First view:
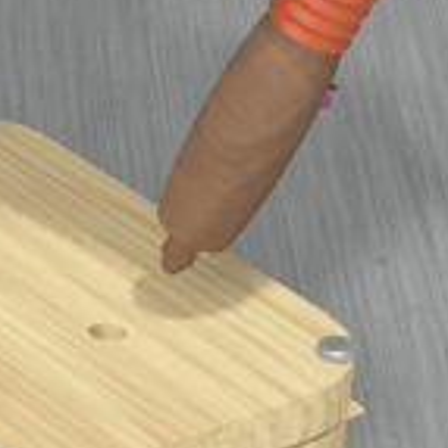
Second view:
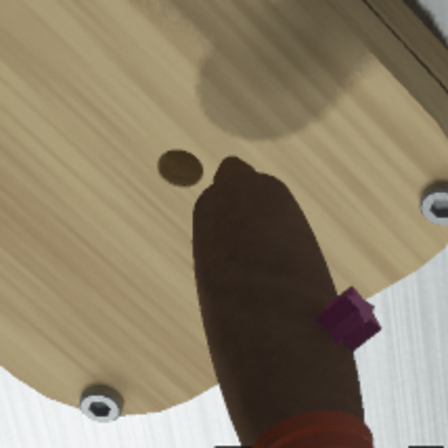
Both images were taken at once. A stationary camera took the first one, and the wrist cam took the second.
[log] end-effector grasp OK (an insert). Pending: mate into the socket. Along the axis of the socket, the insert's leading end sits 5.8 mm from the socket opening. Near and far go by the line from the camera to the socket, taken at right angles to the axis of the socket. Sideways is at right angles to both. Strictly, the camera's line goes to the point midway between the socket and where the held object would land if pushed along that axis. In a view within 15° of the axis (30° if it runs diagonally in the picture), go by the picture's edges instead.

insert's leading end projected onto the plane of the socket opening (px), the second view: (243, 129)
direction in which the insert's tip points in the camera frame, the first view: [-0.41, 0.77, 0.49]
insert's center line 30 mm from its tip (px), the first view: (281, 72)
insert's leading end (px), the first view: (168, 269)
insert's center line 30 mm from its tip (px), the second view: (292, 390)
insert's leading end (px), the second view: (230, 163)

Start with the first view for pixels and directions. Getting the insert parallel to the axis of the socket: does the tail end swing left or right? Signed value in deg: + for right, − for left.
-21

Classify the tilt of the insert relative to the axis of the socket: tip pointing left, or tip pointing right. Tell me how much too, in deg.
left, 21°
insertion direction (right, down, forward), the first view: [-0.06, 0.90, 0.43]

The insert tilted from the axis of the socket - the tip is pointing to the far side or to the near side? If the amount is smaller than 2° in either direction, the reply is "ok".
far side
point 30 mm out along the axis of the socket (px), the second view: (99, 370)

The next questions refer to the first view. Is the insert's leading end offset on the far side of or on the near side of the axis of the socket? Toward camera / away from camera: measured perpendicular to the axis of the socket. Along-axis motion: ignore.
far side

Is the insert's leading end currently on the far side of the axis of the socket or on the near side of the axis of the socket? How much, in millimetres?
far side, 5 mm
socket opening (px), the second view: (180, 168)
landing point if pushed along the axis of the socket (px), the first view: (165, 313)
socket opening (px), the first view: (108, 331)
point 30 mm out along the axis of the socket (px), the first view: (125, 99)

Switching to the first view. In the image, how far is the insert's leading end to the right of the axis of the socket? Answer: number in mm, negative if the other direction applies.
6
